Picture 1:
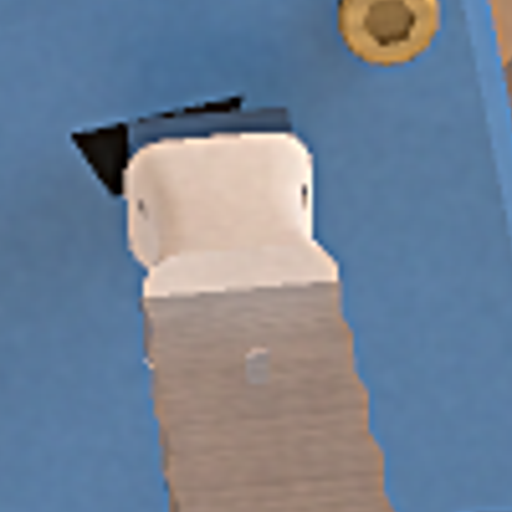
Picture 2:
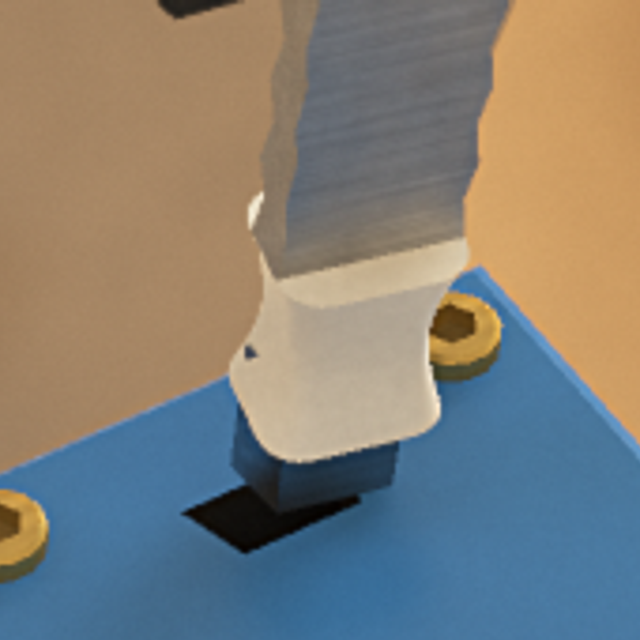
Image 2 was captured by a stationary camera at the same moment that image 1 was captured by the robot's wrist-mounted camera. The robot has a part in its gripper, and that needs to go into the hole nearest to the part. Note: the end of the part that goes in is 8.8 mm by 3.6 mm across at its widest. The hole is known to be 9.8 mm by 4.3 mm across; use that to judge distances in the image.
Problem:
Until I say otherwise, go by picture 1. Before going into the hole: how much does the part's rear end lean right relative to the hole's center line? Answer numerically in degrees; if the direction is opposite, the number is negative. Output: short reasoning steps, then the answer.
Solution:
Tip at [207, 140]
30 mm back along its center line: [267, 449]
If it were straight, that would be at [226, 403]
The difference has a component of 38.4 px right
At about 21.38 px/mm, that's 38.4 / 21.38 = 1.8 mm
Its rear end leans asin(1.8 / 30) = 3° that way, so its tip points left
Answer: 3

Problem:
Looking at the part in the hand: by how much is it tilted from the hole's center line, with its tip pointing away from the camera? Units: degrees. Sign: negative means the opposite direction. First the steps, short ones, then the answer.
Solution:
If it were straight, the part would be seen about 24° from end-on
It's seen about 29° from end-on
Its rear end leans 29 - 24 = 5° away from the camera, so its tip points toward the camera
Answer: -5

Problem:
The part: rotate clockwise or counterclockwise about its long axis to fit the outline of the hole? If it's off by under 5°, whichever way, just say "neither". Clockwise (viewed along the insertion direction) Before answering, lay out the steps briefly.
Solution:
Across its tip, its midline runs from [129, 147] to [285, 133]
Matched to the hole, that would run from [131, 159] to [283, 121]
So it's rolled about 10° clockwise
Answer: counterclockwise

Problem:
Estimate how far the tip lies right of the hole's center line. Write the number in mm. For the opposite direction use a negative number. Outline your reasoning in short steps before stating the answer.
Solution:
Tip at [207, 140], hole at [164, 149]
Gap along the axis ≈ 0.5 mm
Pushed straight in, it lands at [207, 136]
Its miss has a component of 43.3 px right
Scale that way ≈ 18.15 px/mm
Offset = 43.3 / 18.15 = 2.4 mm
Answer: 2.4

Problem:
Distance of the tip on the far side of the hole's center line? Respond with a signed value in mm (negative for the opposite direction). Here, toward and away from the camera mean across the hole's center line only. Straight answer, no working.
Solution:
-0.6
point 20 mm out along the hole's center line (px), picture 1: [172, 314]
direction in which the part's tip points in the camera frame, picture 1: [-0.05, -0.56, 0.83]
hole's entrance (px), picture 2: [282, 502]
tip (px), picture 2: [321, 476]
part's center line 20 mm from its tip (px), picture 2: [362, 210]
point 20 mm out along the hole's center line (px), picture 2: [284, 218]
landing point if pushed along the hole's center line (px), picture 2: [320, 482]

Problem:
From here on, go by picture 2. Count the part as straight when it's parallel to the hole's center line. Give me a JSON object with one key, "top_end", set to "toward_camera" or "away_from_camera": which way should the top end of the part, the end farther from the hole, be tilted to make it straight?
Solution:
{"top_end": "away_from_camera"}

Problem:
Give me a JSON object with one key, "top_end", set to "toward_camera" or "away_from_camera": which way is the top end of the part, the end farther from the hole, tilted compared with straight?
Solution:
{"top_end": "toward_camera"}

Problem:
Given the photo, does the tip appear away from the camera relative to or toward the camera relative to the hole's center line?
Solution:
away
